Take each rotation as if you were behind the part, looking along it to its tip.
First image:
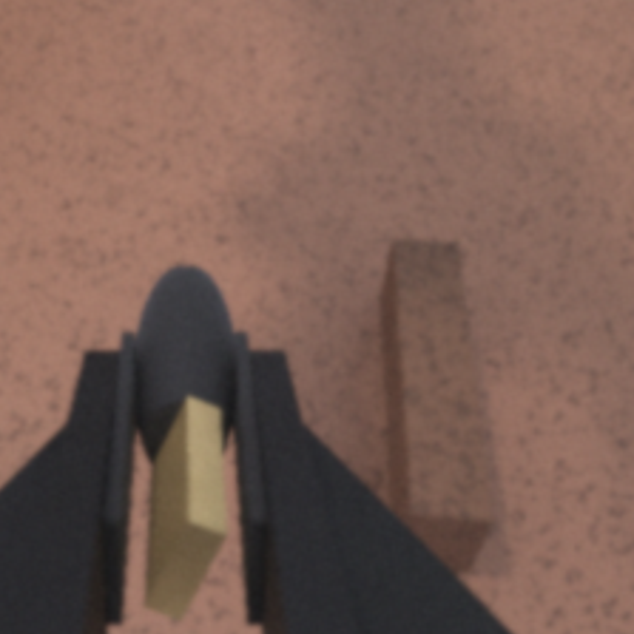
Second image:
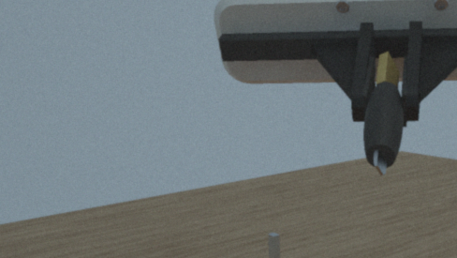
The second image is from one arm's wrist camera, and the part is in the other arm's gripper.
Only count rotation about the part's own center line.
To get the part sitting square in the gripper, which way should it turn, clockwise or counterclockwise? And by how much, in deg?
24° counterclockwise

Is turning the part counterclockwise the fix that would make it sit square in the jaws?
Yes
